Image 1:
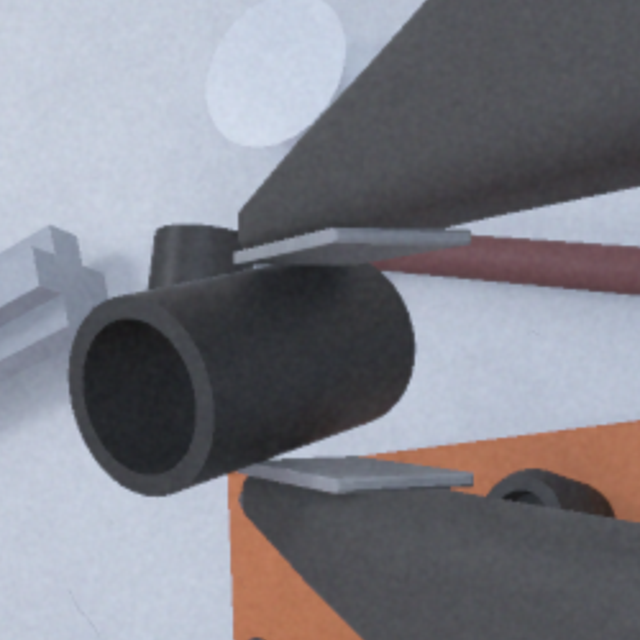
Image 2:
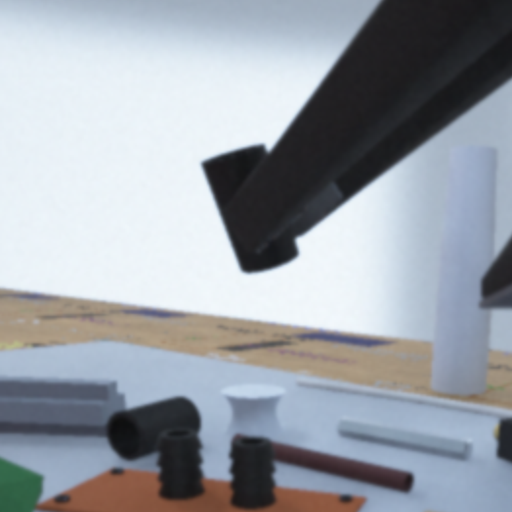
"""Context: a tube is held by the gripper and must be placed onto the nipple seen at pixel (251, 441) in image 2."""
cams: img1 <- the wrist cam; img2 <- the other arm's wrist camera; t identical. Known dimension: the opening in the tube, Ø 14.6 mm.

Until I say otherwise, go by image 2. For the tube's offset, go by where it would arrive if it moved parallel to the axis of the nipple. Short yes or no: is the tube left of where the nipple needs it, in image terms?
No
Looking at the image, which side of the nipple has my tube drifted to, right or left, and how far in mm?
Right, 6.6 mm
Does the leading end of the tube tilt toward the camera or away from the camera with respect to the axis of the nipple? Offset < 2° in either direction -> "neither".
Away
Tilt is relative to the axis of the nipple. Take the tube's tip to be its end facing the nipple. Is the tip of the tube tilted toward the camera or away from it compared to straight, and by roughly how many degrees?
Away from the camera, 13°
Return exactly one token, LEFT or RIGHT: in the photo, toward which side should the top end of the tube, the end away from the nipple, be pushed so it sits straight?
RIGHT
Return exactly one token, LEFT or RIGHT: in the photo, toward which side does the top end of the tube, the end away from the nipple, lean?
LEFT
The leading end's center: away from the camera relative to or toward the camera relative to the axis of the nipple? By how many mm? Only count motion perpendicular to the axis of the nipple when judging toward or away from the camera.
Away, 12.6 mm
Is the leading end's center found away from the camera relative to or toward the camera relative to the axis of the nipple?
Away
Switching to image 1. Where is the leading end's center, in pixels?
(341, 340)
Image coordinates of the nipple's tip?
(520, 515)
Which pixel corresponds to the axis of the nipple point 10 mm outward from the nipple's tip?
(492, 508)
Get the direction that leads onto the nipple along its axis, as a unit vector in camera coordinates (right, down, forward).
[0.64, 0.17, 0.75]
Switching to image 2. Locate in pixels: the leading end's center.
(270, 262)
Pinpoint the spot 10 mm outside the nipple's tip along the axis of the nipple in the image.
(251, 408)
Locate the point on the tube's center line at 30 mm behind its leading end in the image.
(234, 157)
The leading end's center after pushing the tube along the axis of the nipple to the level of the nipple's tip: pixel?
(273, 429)
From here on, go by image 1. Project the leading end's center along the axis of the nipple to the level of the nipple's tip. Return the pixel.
(516, 413)
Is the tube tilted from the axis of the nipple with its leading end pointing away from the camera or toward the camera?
Toward
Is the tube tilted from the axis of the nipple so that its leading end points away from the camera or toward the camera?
Toward
